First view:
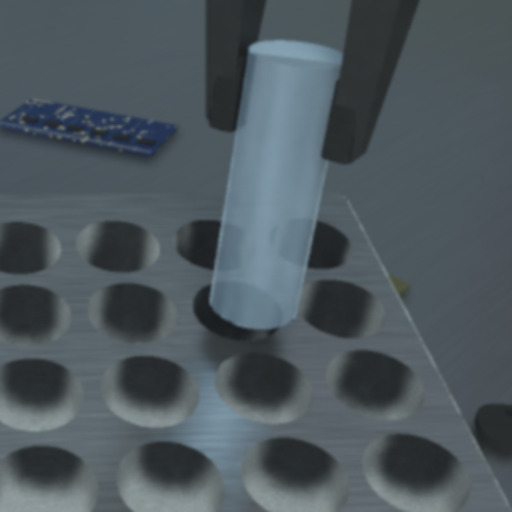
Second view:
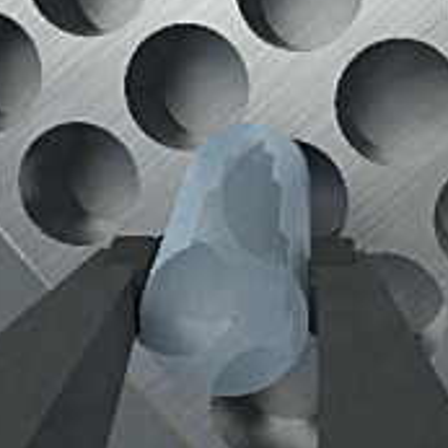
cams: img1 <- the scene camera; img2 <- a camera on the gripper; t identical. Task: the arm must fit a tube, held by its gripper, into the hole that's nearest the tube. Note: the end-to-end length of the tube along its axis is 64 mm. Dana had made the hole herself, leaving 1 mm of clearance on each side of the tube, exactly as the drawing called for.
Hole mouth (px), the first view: (237, 310)
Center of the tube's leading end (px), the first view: (252, 309)
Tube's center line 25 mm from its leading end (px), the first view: (269, 217)
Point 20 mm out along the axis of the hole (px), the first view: (251, 248)
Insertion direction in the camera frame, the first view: [-0.05, 0.75, 0.66]
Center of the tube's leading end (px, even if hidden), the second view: (249, 179)
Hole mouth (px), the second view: (284, 201)
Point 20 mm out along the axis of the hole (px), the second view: (268, 217)
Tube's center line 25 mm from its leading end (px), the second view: (241, 223)
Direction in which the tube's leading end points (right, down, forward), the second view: [0.00, -0.30, 0.95]
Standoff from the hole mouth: 7 mm
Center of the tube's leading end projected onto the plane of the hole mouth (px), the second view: (255, 175)
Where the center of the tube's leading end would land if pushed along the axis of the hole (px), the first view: (247, 328)

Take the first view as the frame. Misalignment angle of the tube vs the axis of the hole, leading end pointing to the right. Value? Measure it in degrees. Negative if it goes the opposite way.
3.0

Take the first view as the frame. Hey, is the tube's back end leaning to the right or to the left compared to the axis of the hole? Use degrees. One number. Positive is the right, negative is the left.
-3.0

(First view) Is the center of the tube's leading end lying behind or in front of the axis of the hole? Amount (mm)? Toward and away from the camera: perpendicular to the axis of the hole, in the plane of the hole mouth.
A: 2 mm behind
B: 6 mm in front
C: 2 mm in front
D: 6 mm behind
B

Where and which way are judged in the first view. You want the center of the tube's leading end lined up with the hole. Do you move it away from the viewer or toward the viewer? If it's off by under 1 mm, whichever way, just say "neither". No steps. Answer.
Away

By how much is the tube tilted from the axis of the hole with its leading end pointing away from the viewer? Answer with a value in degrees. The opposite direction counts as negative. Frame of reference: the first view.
-11.5

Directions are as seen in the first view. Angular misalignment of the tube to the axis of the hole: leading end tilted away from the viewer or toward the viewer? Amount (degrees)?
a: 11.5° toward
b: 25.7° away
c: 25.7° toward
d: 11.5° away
a
